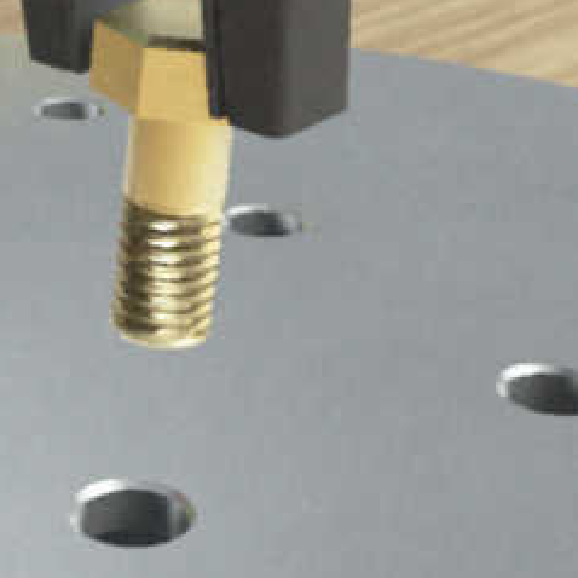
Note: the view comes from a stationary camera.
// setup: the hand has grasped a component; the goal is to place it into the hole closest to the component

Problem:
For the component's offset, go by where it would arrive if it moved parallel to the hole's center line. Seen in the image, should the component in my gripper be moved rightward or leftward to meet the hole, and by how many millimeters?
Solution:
Leftward, 2.7 mm
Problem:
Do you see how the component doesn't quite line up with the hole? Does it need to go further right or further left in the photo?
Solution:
It needs to go further left.
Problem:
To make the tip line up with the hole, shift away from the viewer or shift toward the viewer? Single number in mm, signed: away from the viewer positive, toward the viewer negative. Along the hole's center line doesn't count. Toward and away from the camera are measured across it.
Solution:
-2.6
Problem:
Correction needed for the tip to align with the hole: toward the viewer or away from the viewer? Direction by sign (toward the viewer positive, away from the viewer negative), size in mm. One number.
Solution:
2.6
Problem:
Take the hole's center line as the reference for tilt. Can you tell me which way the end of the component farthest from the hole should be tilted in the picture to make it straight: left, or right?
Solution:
Left
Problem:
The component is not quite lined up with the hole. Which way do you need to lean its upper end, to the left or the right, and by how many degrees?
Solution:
To the left, 5°
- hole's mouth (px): (131, 512)
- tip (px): (159, 327)
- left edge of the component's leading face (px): (110, 322)
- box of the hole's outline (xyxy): [75, 482, 188, 543]
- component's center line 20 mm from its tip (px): (177, 163)
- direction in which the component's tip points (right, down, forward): [-0.10, 0.98, 0.18]
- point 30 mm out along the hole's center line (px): (136, 269)
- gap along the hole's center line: 21.9 mm
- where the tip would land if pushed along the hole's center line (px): (155, 501)
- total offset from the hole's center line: 3.8 mm
